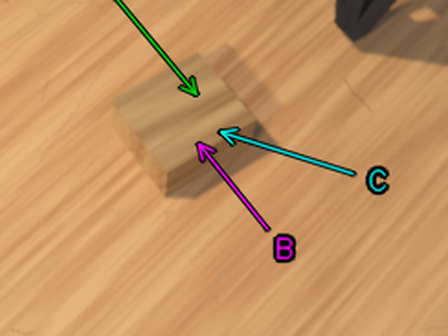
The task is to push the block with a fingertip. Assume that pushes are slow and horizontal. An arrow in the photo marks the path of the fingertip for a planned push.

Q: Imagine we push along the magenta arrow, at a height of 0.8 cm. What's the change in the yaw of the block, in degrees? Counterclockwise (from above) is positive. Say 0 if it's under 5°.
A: 0
